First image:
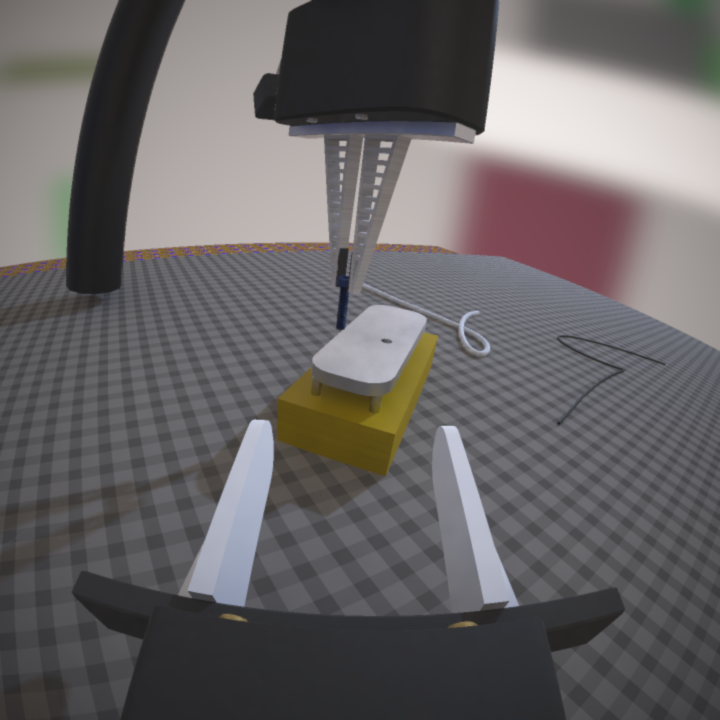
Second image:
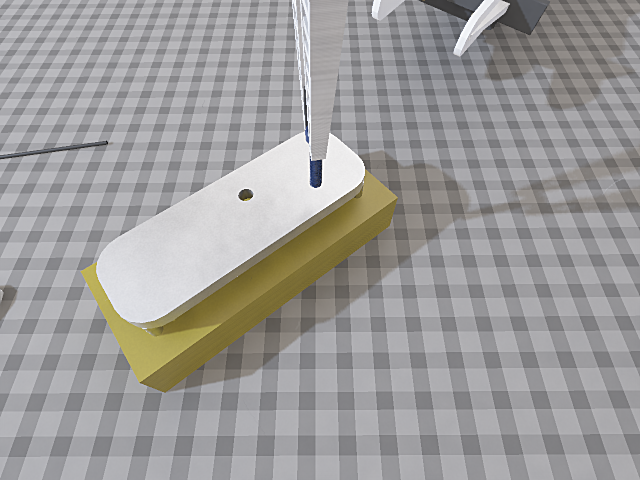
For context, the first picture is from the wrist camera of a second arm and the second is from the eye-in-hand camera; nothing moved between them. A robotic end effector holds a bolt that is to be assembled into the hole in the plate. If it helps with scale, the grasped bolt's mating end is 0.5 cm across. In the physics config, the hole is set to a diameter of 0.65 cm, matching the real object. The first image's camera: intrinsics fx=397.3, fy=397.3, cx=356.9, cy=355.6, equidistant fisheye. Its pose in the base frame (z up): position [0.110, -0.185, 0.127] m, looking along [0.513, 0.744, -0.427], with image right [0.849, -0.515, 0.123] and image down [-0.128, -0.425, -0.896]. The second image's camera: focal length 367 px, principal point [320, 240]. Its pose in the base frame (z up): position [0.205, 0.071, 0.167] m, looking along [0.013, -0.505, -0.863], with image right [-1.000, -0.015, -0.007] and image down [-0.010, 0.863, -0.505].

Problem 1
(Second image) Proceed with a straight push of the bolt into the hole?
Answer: No. Shift the bolt 29 mm left and 8 mm away from the camera. Then slide it straight in.
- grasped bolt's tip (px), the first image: [340, 328]
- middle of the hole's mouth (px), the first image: [386, 341]
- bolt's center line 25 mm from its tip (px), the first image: [345, 282]
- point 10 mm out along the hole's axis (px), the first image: [389, 324]
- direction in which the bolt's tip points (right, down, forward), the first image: [-0.11, 0.88, 0.46]
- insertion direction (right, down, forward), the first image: [-0.12, 0.90, 0.43]
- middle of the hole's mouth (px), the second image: [245, 194]
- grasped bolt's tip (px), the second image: [315, 183]
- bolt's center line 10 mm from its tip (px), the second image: [316, 165]
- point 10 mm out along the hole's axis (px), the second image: [241, 179]
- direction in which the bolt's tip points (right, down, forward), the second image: [-0.02, 0.53, 0.85]
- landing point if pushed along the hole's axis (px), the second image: [316, 198]
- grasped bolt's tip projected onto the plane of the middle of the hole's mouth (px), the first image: [338, 345]

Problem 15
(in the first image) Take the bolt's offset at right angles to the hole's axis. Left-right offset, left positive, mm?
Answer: 25 mm

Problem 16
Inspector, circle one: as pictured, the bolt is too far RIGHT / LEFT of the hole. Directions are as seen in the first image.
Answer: Left

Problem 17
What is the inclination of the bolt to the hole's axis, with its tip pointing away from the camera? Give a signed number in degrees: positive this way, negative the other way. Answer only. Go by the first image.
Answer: 2

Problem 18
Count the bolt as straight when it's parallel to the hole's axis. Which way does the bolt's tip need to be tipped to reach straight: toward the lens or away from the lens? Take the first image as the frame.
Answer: Toward the lens, by 2°.
